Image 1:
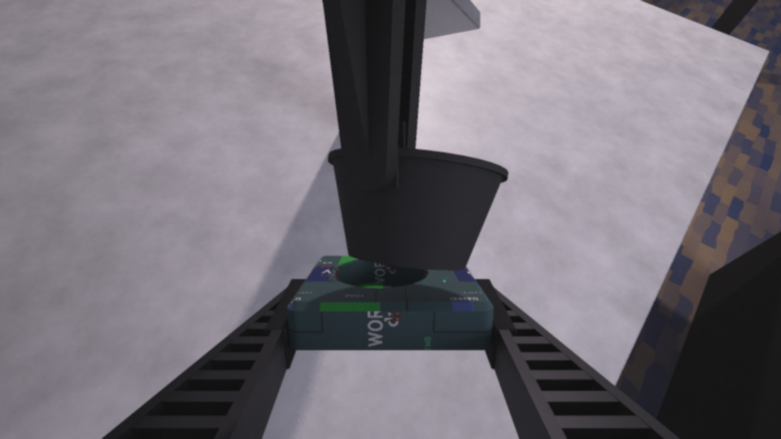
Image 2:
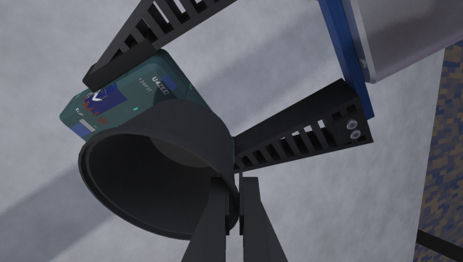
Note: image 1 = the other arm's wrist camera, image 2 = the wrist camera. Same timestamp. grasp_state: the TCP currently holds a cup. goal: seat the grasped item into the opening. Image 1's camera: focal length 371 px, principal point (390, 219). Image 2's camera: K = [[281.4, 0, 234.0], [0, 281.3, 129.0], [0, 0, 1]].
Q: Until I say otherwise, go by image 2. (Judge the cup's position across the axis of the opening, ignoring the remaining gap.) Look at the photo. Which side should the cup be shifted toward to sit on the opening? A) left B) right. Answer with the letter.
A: A
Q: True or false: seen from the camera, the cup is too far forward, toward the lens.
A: True
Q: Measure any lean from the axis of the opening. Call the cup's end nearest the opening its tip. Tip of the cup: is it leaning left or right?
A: Right.
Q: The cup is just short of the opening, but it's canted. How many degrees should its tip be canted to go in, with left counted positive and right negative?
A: +12°
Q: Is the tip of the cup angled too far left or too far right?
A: Too far right
